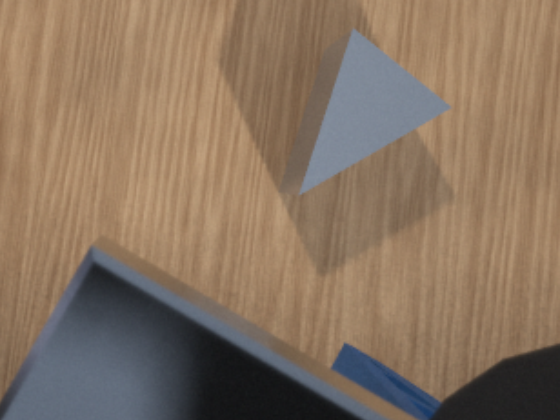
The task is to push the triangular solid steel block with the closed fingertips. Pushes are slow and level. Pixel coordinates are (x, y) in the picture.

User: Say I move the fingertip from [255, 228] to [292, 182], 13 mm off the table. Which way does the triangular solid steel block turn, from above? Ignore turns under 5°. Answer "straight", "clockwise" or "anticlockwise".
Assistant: straight
